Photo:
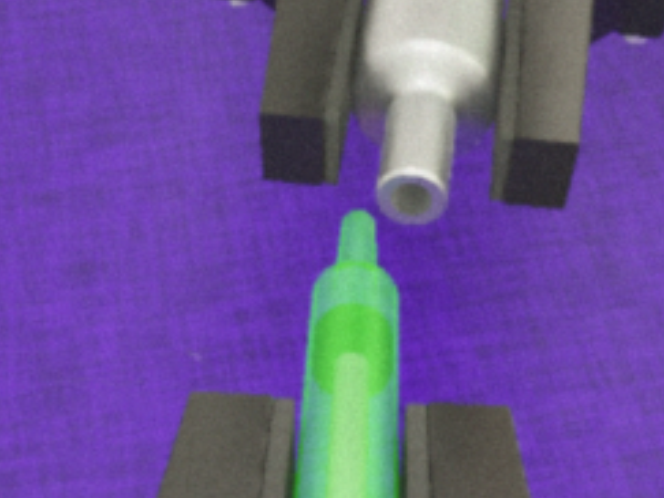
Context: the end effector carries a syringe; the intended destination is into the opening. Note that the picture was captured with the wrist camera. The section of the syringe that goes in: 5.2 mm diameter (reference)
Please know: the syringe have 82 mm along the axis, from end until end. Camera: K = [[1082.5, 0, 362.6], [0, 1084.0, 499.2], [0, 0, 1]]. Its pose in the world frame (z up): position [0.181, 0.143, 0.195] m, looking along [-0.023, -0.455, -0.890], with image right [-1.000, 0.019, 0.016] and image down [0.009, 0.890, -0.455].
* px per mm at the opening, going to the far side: 5.8
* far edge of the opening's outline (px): [408, 215]
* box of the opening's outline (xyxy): [390, 183, 432, 215]

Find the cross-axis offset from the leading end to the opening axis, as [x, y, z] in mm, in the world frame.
[-6.5, 0.8, 1.2]
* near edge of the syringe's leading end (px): [359, 210]

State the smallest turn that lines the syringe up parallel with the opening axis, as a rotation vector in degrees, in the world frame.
[-16, 2, -5]

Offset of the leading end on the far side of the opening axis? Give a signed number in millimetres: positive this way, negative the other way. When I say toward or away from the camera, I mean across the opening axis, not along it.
+2

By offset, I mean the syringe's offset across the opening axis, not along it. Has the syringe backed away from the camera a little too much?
Yes

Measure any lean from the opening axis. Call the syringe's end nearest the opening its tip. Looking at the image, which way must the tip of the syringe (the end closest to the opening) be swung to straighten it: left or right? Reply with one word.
right

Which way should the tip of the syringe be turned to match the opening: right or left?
Right
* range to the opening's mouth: 14.9 cm
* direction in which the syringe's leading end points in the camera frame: [0.02, -0.68, 0.74]
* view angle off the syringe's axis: 28°
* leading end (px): [358, 224]

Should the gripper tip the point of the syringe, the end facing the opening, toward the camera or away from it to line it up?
Toward the camera

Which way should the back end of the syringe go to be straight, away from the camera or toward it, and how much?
Away from the camera, 16 degrees.
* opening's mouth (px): [411, 199]
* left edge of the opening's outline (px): [390, 196]
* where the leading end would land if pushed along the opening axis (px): [362, 201]
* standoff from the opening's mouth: 4 mm
